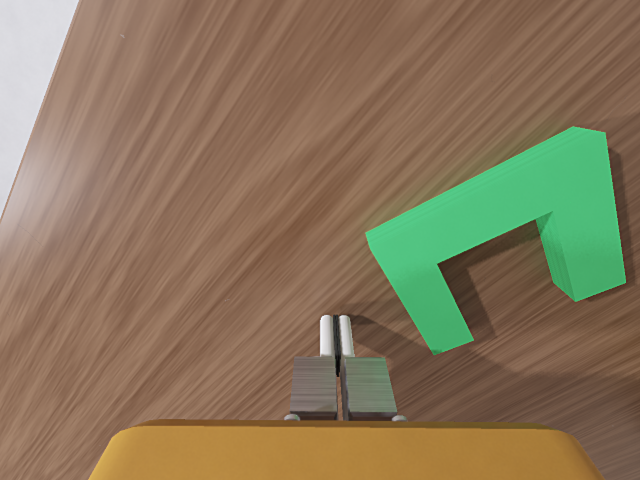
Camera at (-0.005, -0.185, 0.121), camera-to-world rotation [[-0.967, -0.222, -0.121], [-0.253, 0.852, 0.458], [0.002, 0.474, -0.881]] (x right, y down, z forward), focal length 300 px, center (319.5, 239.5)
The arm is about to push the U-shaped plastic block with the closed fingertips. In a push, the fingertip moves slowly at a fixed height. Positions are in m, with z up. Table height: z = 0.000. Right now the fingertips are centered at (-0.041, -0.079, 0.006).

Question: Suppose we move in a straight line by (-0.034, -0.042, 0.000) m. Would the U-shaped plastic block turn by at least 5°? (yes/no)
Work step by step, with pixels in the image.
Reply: The push goes from (335, 324) to (430, 273).
In the image, it goes mostly right.
The center of mass is at (489, 246).
The push's line passes through the center of mass.
Pushing right, through the center of mass, slides it with almost no turn.
Answer: no

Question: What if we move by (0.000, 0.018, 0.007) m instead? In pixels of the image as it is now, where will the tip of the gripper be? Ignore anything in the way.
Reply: (325, 358)
